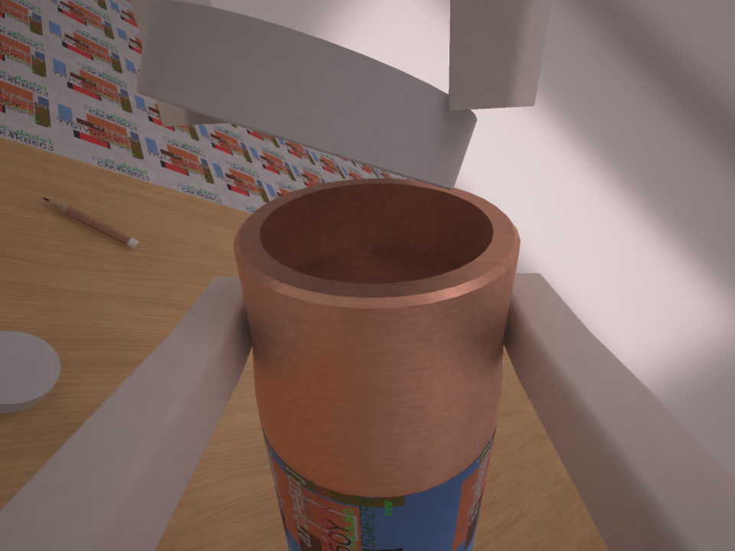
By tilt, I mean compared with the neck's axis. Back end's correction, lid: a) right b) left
b

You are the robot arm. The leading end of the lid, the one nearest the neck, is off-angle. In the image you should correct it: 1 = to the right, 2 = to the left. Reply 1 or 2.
1

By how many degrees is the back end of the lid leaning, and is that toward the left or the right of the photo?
19.1°, toward the right.

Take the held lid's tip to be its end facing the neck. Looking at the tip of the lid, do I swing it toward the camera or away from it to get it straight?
Away

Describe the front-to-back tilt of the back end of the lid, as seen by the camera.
Leaning away from the camera

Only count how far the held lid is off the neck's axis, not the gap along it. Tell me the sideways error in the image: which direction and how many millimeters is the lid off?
Left, 12.0 mm

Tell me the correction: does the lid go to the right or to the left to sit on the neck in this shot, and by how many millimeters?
To the right, 12.0 millimeters

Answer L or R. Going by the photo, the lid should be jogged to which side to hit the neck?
R

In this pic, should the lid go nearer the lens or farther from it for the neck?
Nearer
